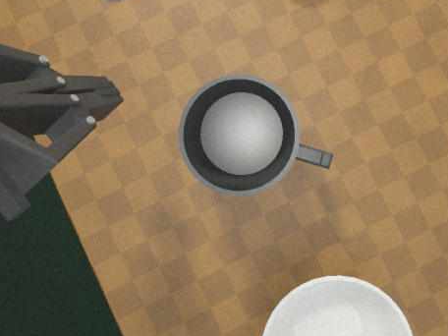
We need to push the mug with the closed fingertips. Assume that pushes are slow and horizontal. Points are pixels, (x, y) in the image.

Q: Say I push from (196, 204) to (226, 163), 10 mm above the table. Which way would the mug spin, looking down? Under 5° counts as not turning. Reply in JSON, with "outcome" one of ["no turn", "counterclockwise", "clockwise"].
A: {"outcome": "no turn"}
